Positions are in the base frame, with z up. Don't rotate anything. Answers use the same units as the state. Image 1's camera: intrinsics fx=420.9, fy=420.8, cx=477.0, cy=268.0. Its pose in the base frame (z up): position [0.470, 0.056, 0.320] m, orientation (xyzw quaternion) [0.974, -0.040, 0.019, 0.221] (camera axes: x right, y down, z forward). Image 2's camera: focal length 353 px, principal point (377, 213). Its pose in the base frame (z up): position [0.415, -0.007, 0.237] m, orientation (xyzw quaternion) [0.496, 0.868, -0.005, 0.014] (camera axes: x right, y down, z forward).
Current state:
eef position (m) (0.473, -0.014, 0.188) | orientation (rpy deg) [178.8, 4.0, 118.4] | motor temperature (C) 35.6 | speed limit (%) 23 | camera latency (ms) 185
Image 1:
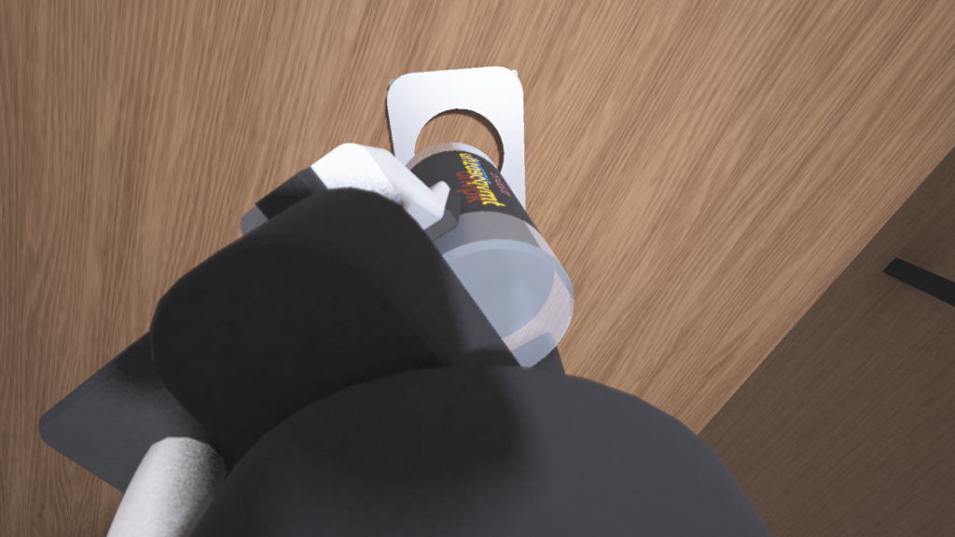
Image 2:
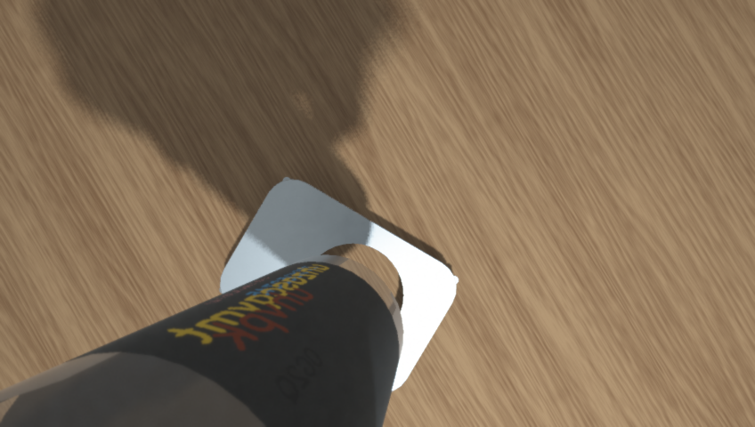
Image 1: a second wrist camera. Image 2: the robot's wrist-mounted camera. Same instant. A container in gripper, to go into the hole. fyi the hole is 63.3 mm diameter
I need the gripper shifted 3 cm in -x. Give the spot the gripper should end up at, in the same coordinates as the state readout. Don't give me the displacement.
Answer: (0.443, -0.014, 0.188)

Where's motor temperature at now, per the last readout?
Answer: 35.6 C

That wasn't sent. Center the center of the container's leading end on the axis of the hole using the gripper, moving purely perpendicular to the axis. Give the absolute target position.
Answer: (0.480, -0.010, 0.188)
